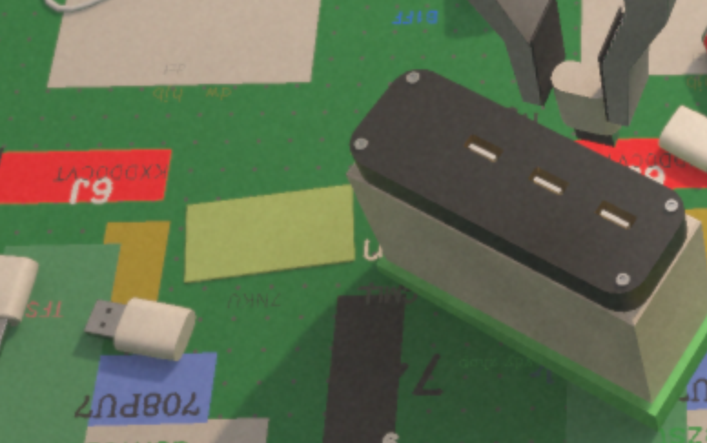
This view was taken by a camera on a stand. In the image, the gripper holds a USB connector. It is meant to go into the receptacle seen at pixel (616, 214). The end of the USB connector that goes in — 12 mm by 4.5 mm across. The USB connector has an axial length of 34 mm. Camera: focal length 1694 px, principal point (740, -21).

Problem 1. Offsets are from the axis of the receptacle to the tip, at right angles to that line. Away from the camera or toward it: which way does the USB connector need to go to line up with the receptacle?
toward

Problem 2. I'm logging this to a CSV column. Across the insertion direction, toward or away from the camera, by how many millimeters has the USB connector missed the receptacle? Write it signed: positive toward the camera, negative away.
-8.8

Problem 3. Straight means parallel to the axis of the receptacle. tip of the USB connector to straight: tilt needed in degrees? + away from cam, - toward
-2.1°

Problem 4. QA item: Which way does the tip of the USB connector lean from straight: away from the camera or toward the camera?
The tip leans 2.1° away from the camera.

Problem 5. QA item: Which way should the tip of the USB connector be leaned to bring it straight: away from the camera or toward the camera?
The tip should be leaned 2.1° toward the camera.

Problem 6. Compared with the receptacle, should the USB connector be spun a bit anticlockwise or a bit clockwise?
clockwise

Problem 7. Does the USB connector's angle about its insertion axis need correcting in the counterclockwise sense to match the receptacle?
No.

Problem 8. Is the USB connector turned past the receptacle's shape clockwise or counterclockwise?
counterclockwise
